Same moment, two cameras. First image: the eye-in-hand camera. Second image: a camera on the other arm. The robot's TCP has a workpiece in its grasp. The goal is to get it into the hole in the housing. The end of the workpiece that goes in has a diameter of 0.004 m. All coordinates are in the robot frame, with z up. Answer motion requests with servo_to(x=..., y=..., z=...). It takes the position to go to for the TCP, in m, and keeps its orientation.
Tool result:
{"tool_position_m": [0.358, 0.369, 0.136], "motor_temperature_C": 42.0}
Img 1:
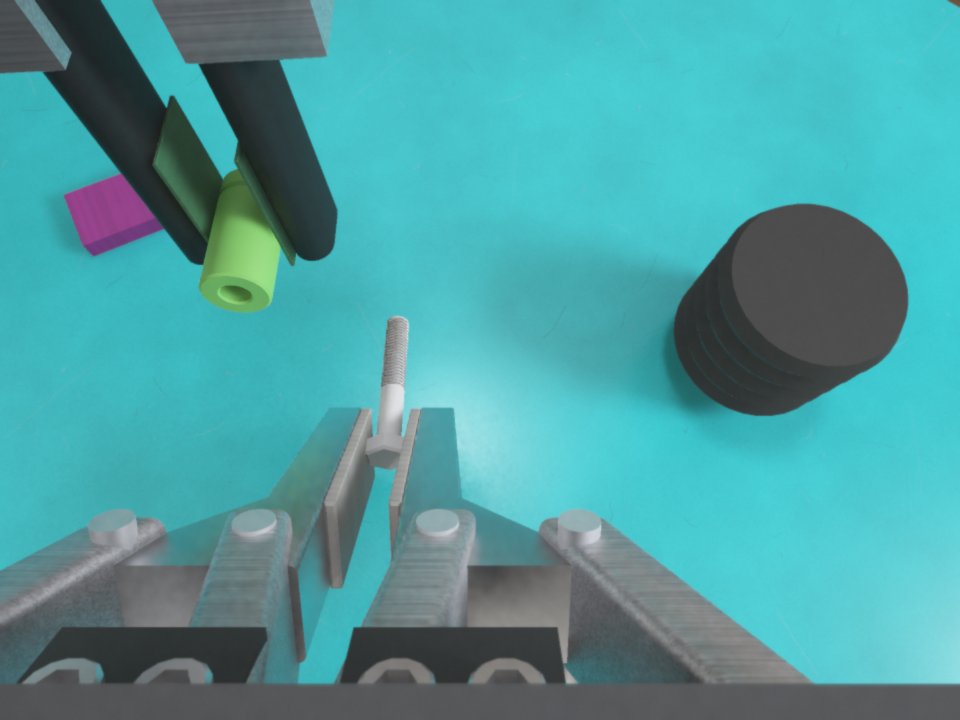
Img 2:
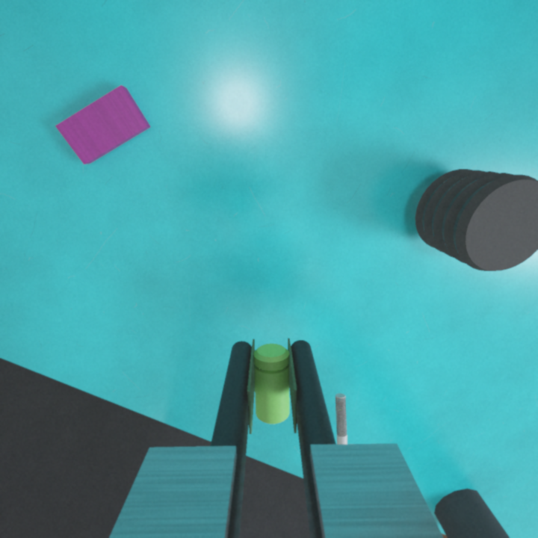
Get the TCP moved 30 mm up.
servo_to(x=0.358, y=0.369, z=0.166)
